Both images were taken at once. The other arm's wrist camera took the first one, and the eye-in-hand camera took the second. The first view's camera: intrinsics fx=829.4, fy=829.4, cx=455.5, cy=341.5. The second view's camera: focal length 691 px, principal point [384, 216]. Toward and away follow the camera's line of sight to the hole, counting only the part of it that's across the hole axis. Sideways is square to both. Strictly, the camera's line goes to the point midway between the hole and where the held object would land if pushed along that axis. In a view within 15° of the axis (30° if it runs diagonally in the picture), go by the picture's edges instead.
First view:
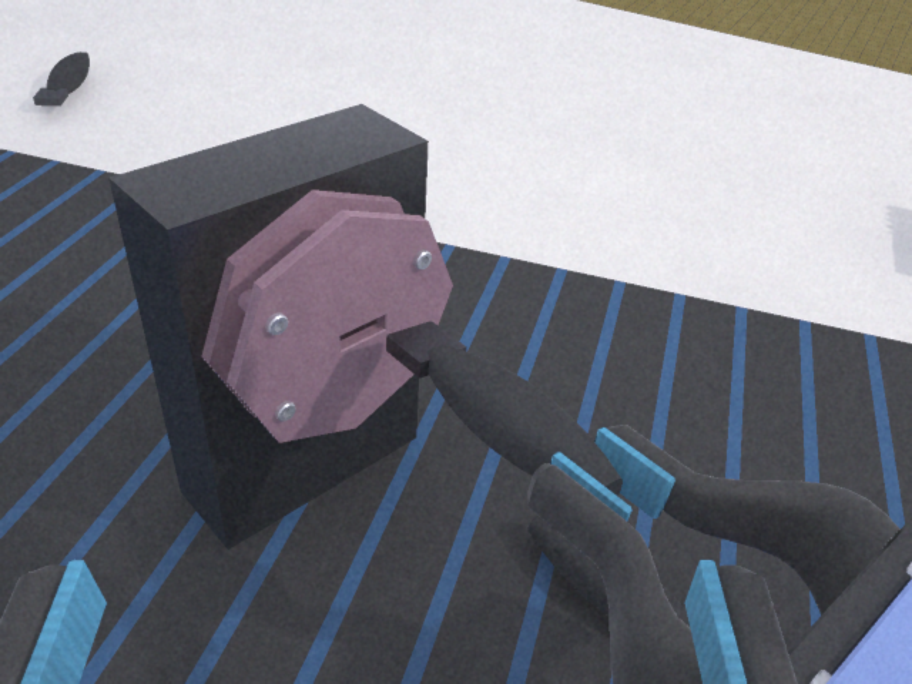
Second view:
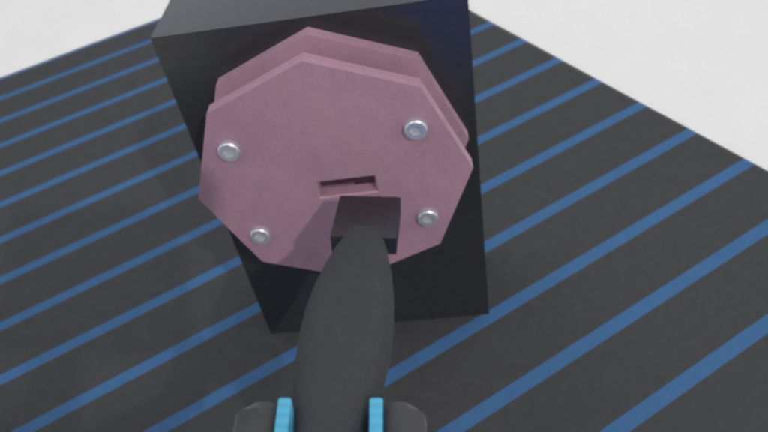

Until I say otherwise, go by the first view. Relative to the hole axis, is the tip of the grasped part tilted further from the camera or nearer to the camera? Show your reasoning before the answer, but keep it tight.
If it were straight, the grasped part would be seen about 54° from end-on
It's seen about 47° from end-on
Its rear end leans 54 - 47 = 7° nearer to the camera, so its tip points further from the camera
So: further
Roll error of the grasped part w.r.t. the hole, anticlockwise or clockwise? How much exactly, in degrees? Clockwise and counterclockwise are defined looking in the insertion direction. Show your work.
Across its tip, its midline runs from [386, 341] to [429, 328]
Matched to the hole, that would run from [386, 344] to [429, 325]
So it's rolled about 6° clockwise
So: 6 degrees clockwise
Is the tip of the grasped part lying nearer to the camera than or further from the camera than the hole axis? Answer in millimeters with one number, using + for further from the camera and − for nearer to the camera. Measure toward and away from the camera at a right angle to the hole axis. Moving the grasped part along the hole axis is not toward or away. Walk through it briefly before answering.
The first view: tip at [408, 334], hole at [363, 333]
The second view: tip at [370, 203], hole at [347, 187]
Let g be the gap along the axis, d the offset away from the first view's camera, and s the offset downward in the first view
s ≈ -6.1 mm
In the first view it looks 8.3 mm out along the axis: 0.78 g + 0.63 d + 0.01 s = 8.3
In the second view it looks 5.3 mm across the axis (right is positive): 0.78 d - 0.63 s = 5.3
Solving: g = 9.2 mm, d = 1.9 mm
So: 1.9
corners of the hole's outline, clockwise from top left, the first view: [340, 336], [385, 315], [385, 329], [341, 351]
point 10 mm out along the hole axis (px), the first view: [390, 354]
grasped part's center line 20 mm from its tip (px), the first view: [461, 376]
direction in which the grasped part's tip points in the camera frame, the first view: [-0.61, -0.45, 0.65]
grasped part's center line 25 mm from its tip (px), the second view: [356, 284]
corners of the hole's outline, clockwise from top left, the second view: [316, 183], [374, 176], [377, 191], [320, 197]
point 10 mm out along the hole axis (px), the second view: [345, 217]
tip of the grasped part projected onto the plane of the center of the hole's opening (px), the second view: [371, 176]
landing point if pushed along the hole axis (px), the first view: [383, 315]
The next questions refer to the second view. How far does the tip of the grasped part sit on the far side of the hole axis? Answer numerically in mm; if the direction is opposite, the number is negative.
-3.5
